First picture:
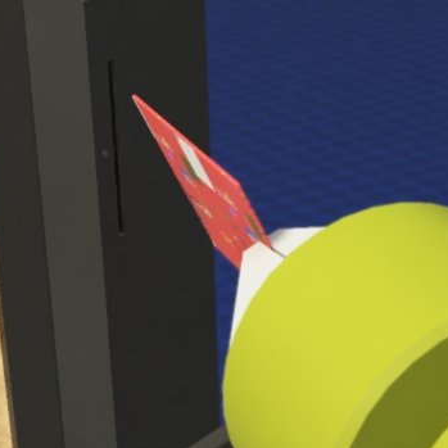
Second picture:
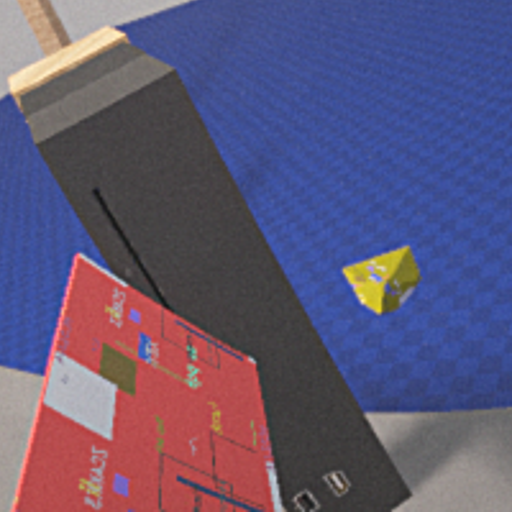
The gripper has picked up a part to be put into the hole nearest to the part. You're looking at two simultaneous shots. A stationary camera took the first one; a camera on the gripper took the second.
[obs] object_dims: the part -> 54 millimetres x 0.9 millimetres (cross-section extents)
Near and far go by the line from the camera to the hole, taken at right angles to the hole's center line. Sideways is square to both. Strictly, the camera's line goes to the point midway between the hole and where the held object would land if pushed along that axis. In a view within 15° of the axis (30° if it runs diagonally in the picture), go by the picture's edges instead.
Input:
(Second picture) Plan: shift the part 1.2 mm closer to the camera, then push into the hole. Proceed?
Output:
No. That move goes the wrong way. Tilt the part's rear end 17° right, pivoting on its leading end. Twist it 25° clockwise, as seen from its rear end. Shift the part 1.2 mm farther from the camera. Then guide it straight in.
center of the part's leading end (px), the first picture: (175, 172)
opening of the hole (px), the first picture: (116, 150)
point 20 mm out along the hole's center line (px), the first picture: (153, 166)
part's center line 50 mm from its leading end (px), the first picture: (234, 226)
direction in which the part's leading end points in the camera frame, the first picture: [-0.32, -0.45, 0.84]
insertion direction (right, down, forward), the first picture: [-0.58, -0.38, 0.72]
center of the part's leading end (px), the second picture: (169, 312)
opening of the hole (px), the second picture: (141, 266)
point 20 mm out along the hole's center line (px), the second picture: (158, 295)
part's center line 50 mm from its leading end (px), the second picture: (168, 459)
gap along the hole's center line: 31.7 mm
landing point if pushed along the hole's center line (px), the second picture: (139, 263)
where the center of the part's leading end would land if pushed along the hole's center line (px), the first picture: (116, 147)
